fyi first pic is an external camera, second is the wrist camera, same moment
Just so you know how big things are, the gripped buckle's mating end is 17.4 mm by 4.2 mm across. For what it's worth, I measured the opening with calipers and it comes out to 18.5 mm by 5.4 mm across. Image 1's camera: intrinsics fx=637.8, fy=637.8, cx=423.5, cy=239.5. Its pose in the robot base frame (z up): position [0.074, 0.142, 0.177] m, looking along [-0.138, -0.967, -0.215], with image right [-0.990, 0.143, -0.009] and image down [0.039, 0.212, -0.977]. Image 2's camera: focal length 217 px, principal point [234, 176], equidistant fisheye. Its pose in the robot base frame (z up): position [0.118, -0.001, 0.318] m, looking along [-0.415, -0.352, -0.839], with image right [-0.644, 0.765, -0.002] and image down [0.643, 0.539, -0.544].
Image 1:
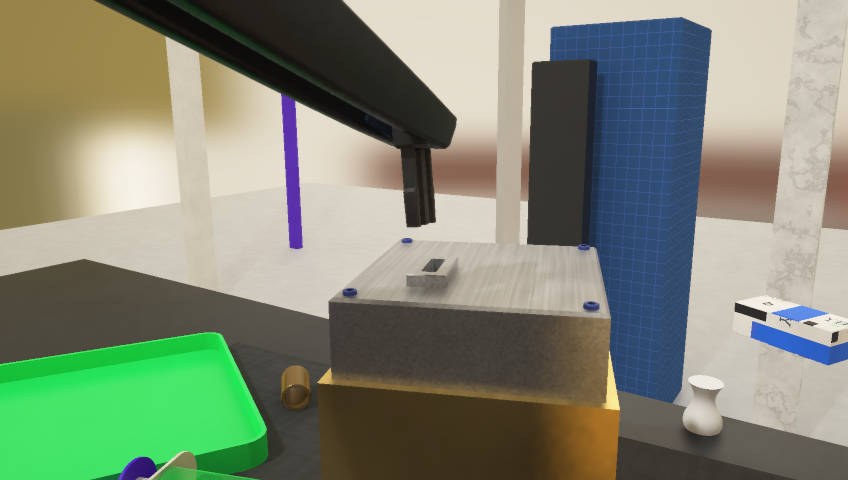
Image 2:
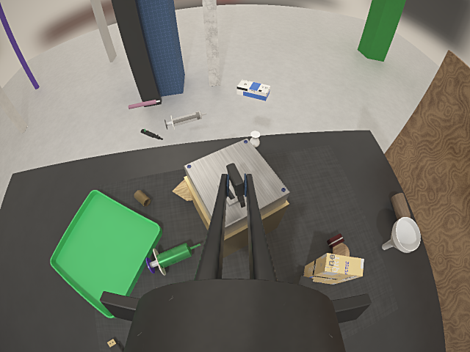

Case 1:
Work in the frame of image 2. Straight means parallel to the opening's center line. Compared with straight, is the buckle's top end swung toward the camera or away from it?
The top end is swung away from the camera.
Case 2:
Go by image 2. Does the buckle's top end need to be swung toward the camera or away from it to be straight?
The top end needs to be swung toward the camera.
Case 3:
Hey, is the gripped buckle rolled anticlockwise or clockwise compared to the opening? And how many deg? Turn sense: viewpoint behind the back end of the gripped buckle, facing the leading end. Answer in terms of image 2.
8° clockwise
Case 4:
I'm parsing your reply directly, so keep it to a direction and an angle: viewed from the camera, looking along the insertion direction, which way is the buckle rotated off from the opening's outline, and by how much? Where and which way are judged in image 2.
clockwise 8°
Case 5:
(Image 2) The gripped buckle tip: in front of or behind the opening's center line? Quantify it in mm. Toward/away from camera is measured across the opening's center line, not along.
19.2 mm in front
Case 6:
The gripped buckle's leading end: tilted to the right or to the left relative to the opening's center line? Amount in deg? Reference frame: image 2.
7° right
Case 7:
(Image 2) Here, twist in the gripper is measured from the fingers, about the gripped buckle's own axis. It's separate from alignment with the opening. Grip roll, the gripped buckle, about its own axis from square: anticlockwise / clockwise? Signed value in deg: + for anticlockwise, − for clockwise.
+22
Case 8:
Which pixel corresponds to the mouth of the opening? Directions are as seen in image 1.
[433, 265]
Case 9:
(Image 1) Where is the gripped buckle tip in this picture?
[421, 224]
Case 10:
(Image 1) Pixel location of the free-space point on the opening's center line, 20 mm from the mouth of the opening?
[433, 209]
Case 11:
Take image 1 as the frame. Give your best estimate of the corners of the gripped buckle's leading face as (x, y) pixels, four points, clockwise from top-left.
[406, 227], [424, 222], [436, 222], [419, 227]
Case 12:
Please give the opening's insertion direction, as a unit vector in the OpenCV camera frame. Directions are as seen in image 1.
[0.01, 0.98, 0.22]
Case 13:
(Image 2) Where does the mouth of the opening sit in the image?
[228, 192]
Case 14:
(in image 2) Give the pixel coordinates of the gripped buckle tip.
[240, 200]
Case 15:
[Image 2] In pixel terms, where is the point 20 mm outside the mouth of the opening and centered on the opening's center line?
[228, 182]
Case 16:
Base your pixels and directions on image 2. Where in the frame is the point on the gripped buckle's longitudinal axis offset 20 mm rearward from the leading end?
[237, 189]
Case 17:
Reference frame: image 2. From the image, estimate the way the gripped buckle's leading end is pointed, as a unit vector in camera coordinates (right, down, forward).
[0.13, 0.57, 0.81]
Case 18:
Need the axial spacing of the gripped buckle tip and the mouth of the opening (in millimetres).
19.0
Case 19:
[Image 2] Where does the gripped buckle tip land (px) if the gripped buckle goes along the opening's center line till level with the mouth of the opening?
[240, 208]
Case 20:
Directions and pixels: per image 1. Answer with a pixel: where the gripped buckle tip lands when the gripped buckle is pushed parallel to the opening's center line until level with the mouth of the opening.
[422, 282]
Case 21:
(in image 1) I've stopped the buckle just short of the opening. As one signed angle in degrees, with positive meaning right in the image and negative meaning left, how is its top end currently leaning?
-4°
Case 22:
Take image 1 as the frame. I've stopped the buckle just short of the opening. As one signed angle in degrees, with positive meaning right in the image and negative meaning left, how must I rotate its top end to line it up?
4°
